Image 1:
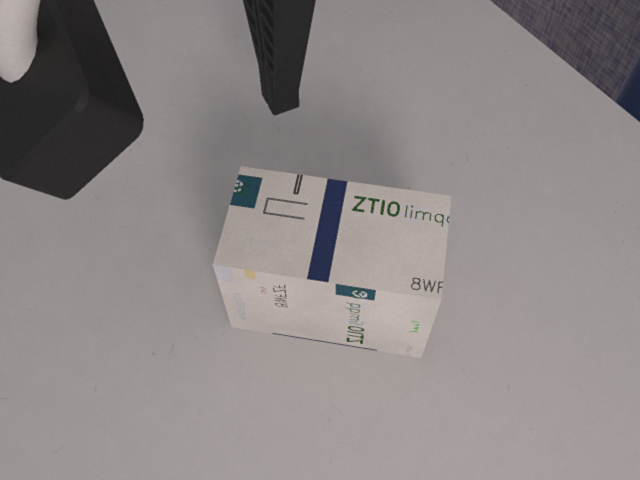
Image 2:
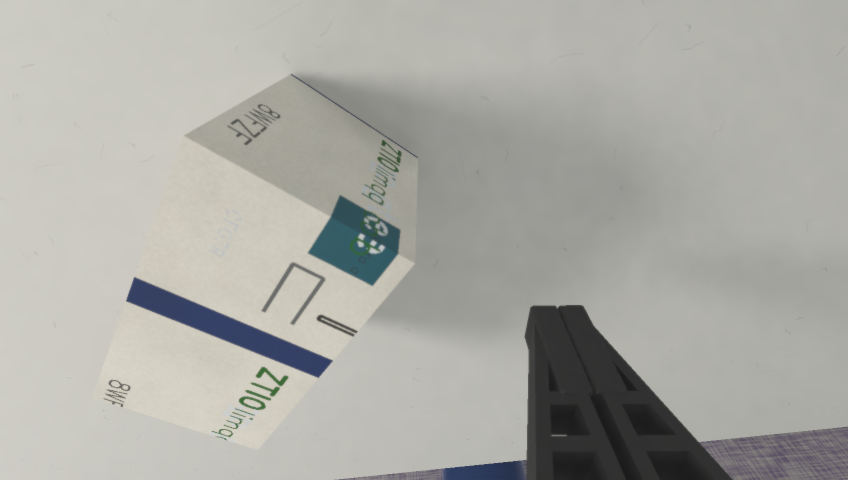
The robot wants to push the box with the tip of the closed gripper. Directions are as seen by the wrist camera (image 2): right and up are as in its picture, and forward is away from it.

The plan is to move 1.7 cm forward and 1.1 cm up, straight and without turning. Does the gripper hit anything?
No.

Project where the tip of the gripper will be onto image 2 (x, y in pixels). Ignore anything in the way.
(534, 276)

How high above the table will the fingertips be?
2.3 cm
